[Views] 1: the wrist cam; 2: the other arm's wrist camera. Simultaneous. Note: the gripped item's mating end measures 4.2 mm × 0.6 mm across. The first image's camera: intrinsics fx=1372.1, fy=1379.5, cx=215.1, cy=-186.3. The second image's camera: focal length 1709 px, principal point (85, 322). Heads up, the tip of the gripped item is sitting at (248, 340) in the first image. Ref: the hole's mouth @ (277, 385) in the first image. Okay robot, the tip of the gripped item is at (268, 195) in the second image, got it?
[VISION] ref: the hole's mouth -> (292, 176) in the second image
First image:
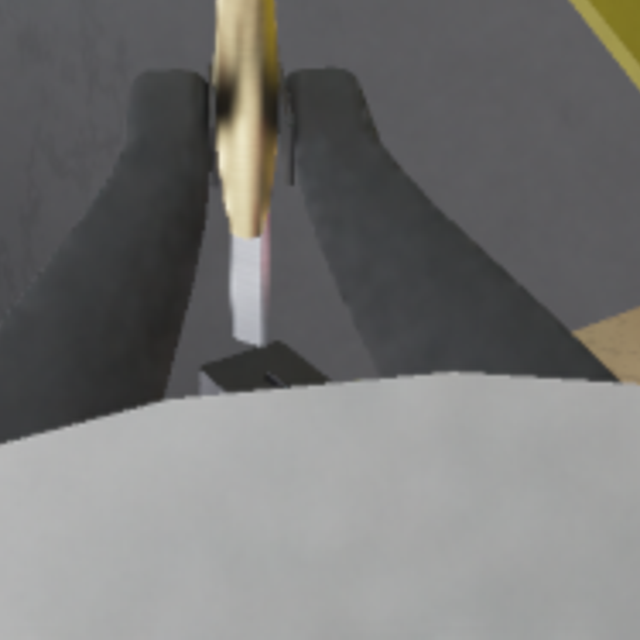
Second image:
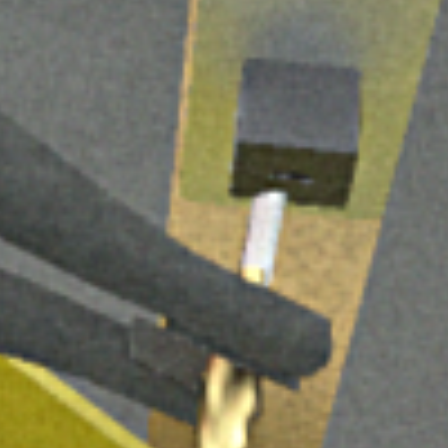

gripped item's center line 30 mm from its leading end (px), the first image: (246, 60)
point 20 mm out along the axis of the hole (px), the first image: (281, 200)
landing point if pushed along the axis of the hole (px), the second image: (272, 142)
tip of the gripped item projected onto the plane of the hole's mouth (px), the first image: (247, 416)

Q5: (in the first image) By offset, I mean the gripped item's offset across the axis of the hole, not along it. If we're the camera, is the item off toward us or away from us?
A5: toward us

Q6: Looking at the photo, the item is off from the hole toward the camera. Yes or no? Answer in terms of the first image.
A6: Yes

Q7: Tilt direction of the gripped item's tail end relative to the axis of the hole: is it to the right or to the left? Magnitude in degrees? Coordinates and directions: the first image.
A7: left, 1 deg

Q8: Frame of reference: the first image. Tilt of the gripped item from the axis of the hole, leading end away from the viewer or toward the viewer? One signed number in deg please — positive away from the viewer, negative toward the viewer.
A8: 7

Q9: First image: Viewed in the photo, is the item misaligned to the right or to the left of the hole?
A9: Left

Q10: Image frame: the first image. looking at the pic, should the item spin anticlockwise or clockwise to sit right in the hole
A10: clockwise

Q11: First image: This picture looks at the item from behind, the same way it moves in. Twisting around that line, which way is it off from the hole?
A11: Counterclockwise.
